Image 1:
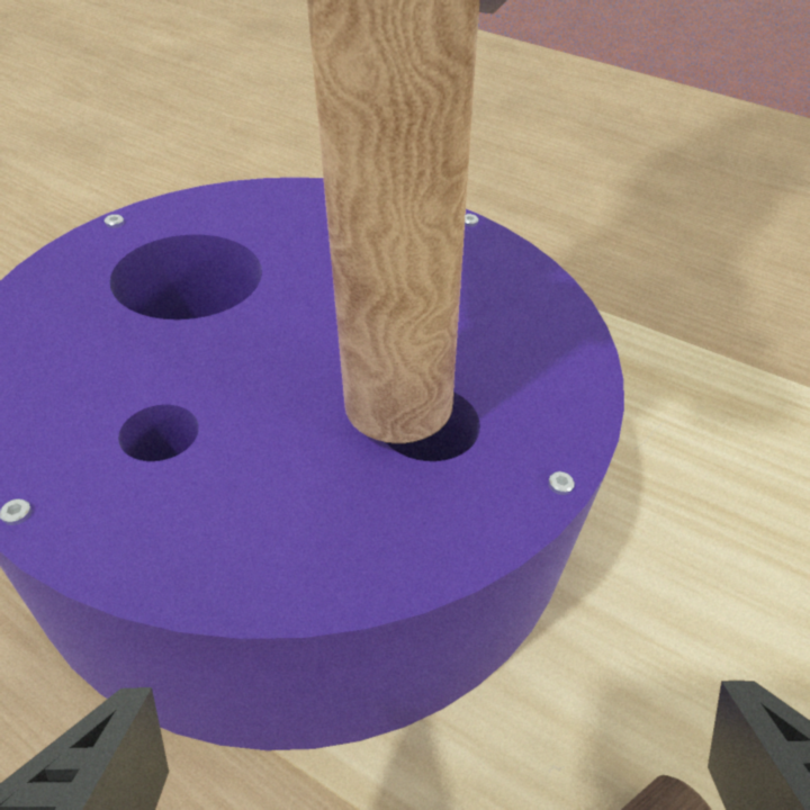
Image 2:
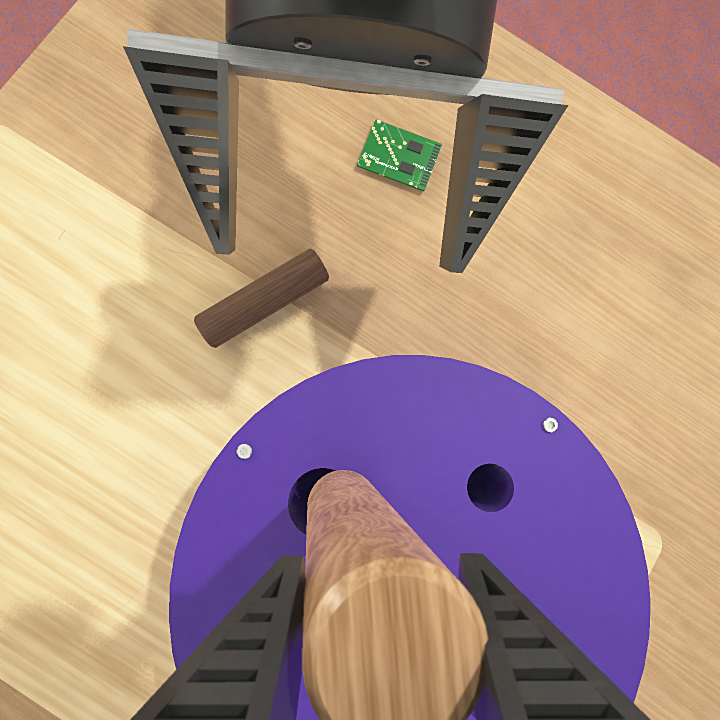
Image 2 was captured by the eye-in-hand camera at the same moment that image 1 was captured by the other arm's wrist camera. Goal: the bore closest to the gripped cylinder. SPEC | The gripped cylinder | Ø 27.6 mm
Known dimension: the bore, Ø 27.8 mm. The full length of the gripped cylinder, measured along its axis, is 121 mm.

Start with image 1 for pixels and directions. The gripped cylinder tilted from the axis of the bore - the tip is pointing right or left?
Right

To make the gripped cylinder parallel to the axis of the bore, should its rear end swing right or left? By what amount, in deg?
Right, 4°
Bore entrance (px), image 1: (428, 421)
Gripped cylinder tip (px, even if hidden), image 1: (398, 407)
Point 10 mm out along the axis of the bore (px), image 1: (431, 394)
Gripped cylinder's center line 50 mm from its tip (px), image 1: (396, 238)
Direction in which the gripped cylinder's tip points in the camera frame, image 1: [0.01, 0.70, 0.72]
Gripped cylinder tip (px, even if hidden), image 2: (342, 505)
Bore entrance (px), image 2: (322, 503)
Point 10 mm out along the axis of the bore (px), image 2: (321, 507)
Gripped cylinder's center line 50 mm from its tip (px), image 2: (354, 536)
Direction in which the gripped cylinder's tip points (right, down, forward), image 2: [-0.10, 0.12, 0.99]
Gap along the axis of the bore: 4.9 mm
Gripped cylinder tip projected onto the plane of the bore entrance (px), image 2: (342, 502)
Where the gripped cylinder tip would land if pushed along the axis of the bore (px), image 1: (397, 420)
